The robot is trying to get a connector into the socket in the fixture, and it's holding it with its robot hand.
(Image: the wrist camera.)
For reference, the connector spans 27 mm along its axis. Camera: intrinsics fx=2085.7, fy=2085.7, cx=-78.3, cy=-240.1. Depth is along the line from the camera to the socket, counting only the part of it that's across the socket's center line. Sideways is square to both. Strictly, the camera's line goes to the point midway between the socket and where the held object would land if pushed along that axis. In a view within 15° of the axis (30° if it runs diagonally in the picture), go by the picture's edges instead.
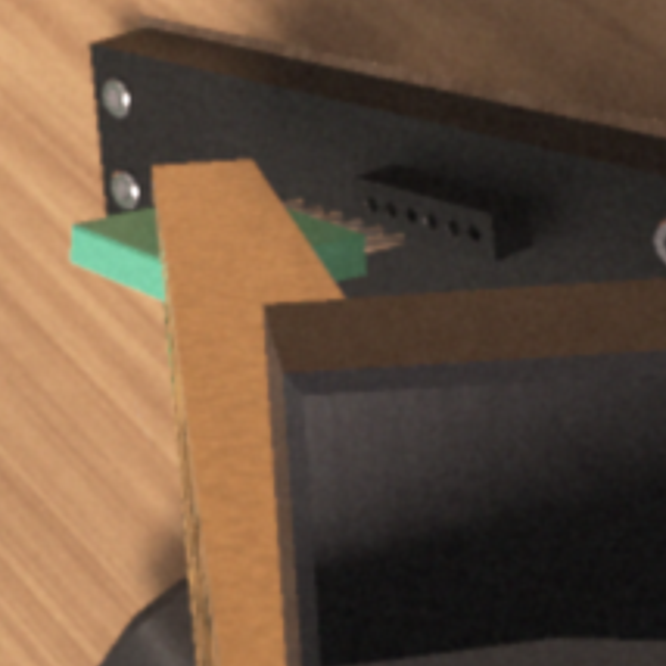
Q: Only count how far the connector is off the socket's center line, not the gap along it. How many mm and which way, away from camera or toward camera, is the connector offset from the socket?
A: 0.8 mm away from the camera.
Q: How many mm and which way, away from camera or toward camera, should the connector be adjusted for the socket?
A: 0.8 mm toward the camera.
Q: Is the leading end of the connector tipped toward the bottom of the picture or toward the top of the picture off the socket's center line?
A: Down
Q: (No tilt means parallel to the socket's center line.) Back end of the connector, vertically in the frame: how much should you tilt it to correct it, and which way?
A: 6°, down
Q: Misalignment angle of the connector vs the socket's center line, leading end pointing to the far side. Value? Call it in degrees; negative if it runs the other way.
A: 3
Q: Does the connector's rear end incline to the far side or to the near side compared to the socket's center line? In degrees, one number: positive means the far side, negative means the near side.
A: -3
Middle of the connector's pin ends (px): [349, 221]
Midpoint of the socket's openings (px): [420, 218]
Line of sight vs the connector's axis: 46°
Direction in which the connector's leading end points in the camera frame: [0.83, -0.03, 0.56]
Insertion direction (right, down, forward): [0.82, -0.15, 0.55]
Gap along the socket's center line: 7.6 mm
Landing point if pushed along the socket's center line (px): [406, 199]
